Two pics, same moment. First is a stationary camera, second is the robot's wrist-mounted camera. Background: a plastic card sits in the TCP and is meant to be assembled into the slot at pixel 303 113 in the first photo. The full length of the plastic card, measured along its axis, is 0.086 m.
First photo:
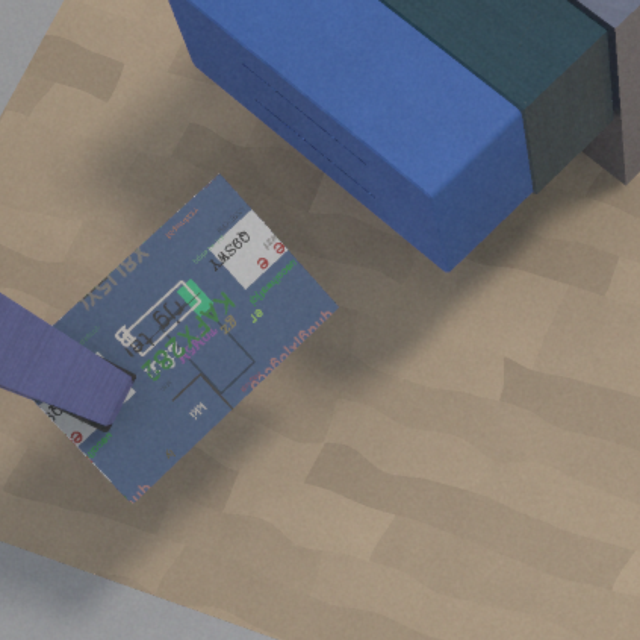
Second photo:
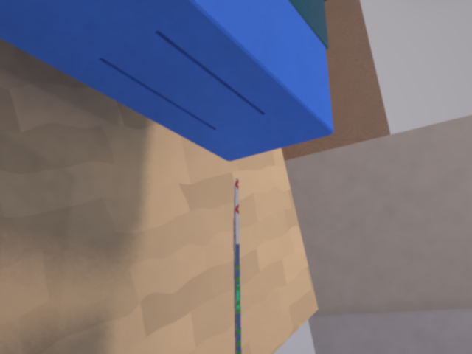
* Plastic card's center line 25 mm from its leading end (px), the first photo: (220, 296)
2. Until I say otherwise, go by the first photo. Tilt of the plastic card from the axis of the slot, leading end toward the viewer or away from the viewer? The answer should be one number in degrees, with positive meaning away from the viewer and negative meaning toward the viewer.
0
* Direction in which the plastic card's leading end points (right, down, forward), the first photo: [0.68, -0.68, 0.27]
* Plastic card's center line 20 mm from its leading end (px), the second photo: (236, 269)
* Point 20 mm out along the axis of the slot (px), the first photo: (256, 156)
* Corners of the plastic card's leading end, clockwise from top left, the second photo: (234, 179), (238, 179), (235, 225), (233, 225)
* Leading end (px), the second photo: (235, 206)
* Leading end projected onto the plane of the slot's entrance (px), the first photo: (357, 168)
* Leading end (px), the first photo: (279, 241)
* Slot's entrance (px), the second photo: (218, 79)
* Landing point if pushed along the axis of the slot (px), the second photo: (234, 115)
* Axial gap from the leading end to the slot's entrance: 33.2 mm
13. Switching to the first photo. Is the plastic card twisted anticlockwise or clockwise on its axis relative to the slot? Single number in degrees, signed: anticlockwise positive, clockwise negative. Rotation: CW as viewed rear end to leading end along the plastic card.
-34
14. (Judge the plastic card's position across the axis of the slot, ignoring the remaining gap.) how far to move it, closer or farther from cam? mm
farther, 2.7 mm
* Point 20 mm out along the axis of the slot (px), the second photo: (218, 139)
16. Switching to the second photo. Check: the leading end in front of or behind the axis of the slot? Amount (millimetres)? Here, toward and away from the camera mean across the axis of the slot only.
23.0 mm behind
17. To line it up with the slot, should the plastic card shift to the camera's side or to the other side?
the camera's side
